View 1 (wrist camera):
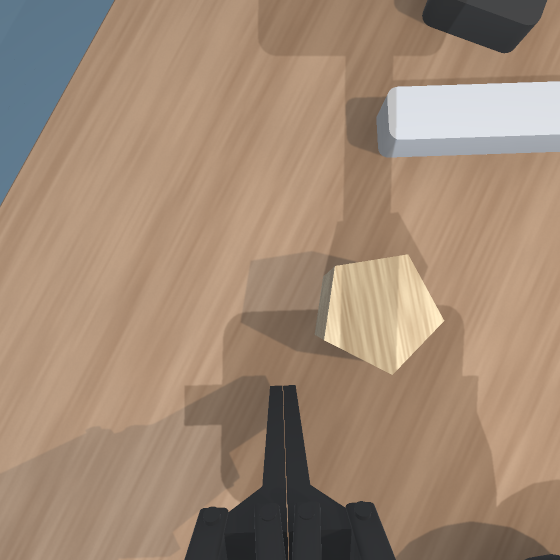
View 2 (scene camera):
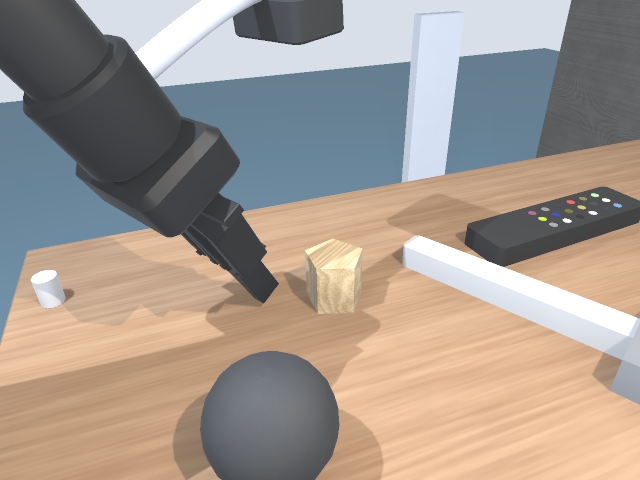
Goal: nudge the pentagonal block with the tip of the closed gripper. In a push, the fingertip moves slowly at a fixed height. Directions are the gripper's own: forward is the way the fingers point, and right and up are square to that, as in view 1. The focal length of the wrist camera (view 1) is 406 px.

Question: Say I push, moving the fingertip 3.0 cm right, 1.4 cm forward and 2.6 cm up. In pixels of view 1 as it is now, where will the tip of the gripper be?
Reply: (354, 327)

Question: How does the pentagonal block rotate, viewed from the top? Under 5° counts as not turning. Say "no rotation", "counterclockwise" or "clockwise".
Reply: no rotation

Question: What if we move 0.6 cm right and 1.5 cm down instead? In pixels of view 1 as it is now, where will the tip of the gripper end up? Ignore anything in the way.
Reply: (299, 431)
